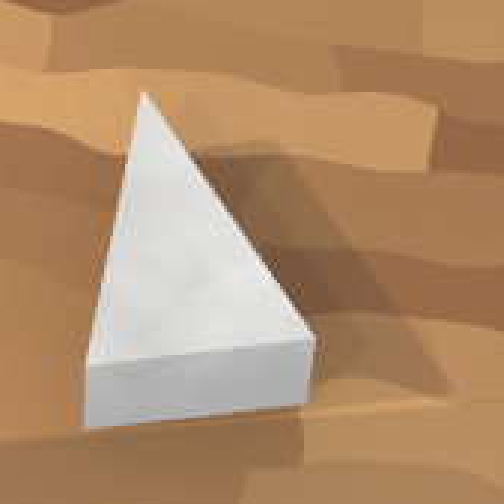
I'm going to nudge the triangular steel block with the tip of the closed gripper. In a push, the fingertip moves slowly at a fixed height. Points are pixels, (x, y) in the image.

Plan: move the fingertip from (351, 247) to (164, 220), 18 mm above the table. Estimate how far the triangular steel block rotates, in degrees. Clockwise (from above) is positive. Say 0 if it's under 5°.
-23
